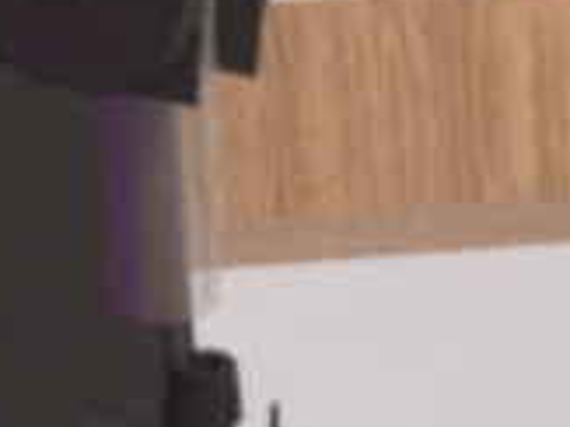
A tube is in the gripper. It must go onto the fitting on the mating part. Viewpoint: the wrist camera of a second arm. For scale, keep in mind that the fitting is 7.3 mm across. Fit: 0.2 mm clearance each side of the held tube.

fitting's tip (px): (205, 361)
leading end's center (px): (166, 301)
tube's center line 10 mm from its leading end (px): (162, 198)
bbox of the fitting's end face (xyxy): [172, 347, 237, 376]
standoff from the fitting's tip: 0.0012 m
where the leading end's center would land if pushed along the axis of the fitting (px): (166, 313)

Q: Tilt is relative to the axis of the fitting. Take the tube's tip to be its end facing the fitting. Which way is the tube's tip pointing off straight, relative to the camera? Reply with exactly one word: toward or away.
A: away

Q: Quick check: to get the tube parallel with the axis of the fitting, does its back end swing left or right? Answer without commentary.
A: right

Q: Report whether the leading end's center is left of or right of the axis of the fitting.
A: left

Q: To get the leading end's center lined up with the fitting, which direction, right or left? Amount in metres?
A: 0.0036 m right

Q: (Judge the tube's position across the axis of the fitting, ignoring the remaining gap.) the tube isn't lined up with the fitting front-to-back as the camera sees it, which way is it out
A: back, away from the camera

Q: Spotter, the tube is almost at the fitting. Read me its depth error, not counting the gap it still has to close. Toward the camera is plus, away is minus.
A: -9.9 mm
